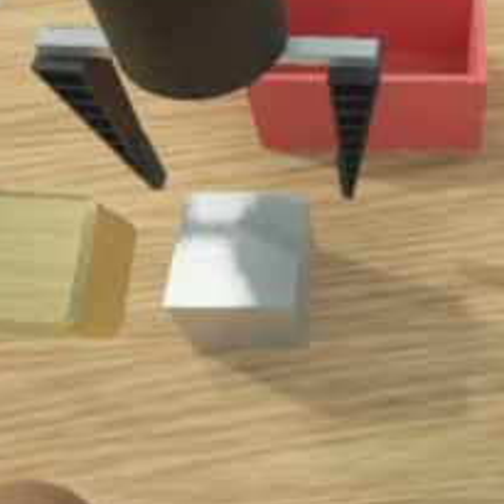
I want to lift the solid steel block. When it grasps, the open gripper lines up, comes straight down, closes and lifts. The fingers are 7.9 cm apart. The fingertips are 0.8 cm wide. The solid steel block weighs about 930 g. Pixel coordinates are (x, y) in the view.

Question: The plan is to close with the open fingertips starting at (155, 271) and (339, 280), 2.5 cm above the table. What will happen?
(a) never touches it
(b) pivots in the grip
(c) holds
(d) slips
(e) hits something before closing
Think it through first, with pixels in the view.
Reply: Way in: clear.
The fingers overlap it by 2.2 cm from their tips.
Width at the pads: 4.9 cm
Once gripped, the pads press on it head-on.
Weight: about 930 g
Center of mass: (248, 272), 0.2 cm horizontally from the middle of where it's gripped
The pads can hold that.
Answer: c
